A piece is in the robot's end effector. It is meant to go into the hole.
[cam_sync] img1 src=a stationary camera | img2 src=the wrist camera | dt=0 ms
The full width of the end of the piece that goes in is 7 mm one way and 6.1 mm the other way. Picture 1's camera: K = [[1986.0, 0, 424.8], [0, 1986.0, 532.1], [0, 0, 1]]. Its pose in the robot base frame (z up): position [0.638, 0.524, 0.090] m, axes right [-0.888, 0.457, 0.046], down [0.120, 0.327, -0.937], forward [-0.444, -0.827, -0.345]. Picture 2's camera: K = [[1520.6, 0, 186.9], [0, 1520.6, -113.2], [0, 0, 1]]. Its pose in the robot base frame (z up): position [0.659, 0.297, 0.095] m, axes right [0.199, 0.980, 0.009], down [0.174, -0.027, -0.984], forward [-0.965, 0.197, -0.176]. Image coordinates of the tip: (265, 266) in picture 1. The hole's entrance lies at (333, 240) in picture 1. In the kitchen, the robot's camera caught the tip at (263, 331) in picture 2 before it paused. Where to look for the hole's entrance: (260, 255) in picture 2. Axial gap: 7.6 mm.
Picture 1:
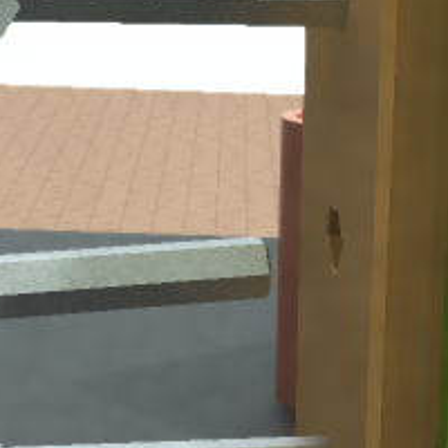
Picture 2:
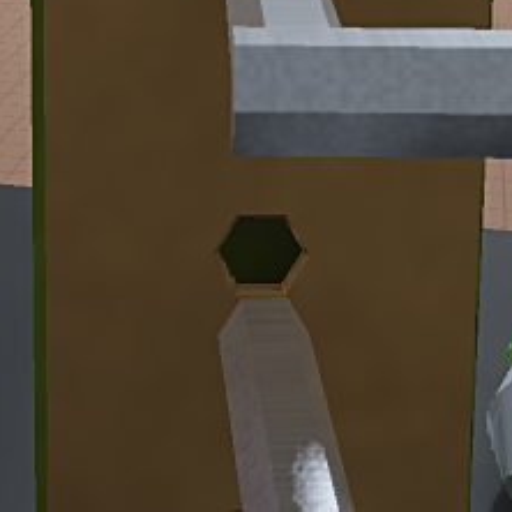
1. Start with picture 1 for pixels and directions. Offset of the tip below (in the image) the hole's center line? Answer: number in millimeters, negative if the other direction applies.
2.8
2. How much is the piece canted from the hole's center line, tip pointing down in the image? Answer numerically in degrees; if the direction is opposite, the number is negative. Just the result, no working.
-3
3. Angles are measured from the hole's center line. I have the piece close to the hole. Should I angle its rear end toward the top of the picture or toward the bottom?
Top
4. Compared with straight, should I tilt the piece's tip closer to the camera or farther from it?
Closer to the camera.
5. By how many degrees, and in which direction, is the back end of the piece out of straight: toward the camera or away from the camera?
3°, toward the camera
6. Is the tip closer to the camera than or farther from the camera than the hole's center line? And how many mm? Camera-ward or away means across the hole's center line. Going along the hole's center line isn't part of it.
0.7 mm farther
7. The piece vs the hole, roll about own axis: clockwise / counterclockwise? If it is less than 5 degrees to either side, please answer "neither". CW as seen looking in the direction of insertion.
neither
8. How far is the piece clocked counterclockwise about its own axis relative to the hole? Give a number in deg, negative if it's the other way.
0
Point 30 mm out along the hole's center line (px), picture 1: (60, 243)
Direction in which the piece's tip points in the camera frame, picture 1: [0.95, -0.11, 0.30]
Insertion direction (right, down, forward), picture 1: [0.96, -0.05, 0.26]
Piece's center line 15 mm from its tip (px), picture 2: (285, 444)
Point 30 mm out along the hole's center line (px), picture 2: (280, 455)
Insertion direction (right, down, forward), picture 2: [0.01, -0.18, 0.98]
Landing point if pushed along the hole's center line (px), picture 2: (259, 288)
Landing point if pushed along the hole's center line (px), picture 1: (332, 265)
